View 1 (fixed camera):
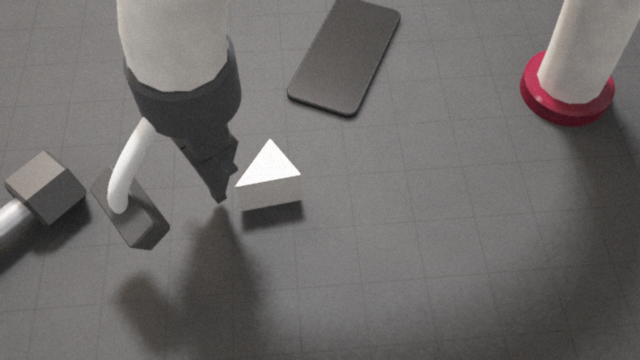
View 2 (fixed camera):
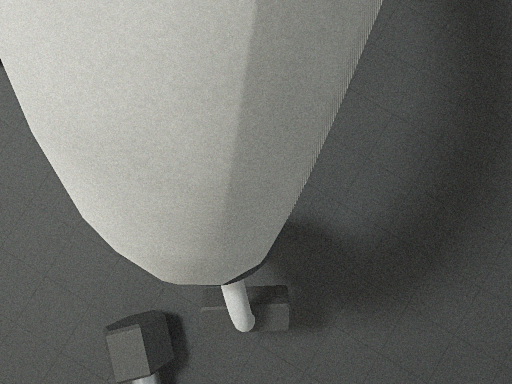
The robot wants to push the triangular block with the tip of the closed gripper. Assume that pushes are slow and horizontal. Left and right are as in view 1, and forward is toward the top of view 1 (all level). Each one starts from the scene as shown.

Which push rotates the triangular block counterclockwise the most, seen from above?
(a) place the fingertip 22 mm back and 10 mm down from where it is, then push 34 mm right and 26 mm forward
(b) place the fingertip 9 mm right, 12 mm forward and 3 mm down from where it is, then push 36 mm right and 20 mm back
(b)

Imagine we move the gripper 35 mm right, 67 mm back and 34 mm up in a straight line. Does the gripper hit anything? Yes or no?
No

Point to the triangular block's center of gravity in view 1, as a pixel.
(270, 179)

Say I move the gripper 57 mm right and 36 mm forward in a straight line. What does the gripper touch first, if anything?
The triangular block

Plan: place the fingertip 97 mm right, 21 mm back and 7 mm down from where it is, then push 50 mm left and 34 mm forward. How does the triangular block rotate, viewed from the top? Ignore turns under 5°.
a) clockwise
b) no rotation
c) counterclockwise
c

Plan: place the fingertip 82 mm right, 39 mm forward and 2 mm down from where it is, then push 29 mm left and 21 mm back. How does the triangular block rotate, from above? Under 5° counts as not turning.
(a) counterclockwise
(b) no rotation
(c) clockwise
b

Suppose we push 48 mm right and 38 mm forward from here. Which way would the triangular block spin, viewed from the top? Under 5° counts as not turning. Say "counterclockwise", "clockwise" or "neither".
clockwise

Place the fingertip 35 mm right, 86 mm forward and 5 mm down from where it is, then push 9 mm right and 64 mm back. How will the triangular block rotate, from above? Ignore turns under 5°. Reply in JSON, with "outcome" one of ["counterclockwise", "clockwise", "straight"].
{"outcome": "clockwise"}

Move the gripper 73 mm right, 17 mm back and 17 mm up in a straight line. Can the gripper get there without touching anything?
No

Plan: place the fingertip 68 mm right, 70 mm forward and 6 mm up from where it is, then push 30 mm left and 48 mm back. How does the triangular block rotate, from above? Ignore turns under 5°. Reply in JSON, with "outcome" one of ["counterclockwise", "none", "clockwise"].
{"outcome": "counterclockwise"}

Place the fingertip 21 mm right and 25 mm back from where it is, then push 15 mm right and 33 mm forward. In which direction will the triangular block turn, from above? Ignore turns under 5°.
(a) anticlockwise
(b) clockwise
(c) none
b

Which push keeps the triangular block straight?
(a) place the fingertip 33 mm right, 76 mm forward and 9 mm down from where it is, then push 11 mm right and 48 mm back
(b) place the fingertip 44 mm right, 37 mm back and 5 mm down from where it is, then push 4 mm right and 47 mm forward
(b)

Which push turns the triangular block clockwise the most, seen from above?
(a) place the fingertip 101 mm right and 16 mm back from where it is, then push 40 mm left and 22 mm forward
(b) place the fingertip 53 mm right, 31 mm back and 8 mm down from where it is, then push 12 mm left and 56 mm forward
(b)
